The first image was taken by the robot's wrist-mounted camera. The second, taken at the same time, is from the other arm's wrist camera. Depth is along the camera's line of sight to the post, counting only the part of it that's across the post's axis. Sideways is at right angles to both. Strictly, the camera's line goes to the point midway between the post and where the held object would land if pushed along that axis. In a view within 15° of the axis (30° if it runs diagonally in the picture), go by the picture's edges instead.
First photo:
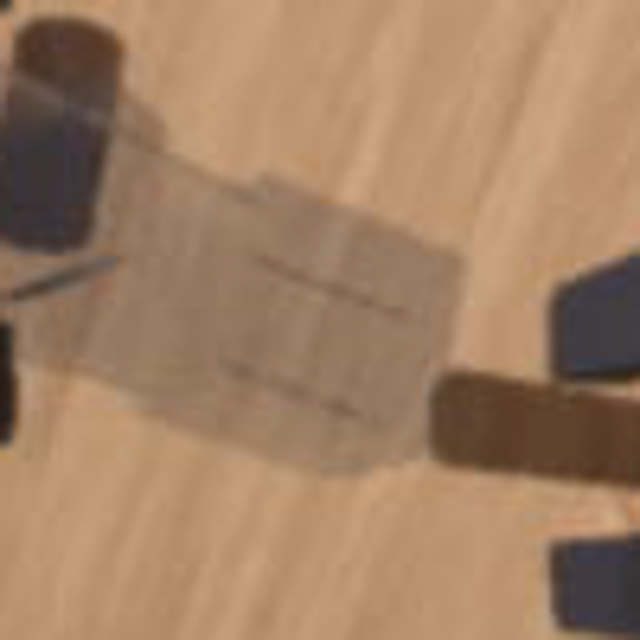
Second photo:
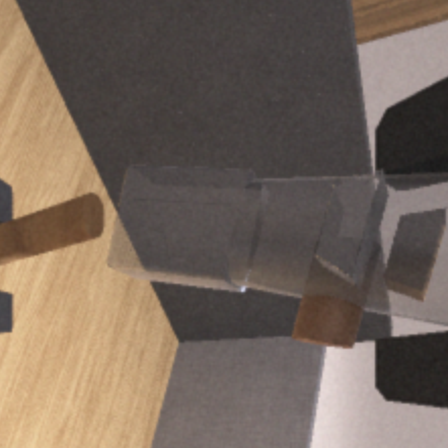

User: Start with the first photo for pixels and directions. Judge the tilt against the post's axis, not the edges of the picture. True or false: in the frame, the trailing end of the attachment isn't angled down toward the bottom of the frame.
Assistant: True

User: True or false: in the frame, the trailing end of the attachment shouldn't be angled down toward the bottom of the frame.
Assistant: False

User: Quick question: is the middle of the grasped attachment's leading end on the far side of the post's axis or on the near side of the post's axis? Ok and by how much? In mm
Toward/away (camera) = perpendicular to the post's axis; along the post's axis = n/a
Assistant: far side, 1.3 mm

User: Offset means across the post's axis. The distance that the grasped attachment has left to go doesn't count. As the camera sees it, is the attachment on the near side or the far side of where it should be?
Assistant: the far side

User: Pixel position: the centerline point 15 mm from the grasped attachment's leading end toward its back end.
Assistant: (187, 291)

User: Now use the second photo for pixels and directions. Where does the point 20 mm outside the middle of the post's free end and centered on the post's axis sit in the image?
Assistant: (235, 170)

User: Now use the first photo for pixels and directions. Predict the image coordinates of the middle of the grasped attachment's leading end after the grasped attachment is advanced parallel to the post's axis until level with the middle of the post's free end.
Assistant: (447, 380)

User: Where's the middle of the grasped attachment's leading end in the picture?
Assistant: (395, 371)

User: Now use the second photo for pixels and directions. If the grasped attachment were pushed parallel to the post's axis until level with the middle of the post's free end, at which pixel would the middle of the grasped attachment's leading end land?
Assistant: (97, 234)

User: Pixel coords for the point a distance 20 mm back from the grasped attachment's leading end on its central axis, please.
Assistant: (297, 238)

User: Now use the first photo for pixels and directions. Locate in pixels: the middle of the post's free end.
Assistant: (458, 418)

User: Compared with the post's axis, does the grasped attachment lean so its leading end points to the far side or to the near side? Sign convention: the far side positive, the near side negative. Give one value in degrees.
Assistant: -19

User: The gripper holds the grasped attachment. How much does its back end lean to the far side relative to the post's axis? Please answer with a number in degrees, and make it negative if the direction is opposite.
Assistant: 19

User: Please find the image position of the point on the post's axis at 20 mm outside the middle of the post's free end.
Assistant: (250, 388)

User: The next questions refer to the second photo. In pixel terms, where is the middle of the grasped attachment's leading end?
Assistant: (131, 224)

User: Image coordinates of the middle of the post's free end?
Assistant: (93, 215)

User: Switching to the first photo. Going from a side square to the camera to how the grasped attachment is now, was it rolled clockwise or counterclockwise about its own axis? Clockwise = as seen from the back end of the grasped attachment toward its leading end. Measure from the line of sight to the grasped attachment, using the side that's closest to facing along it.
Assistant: counterclockwise
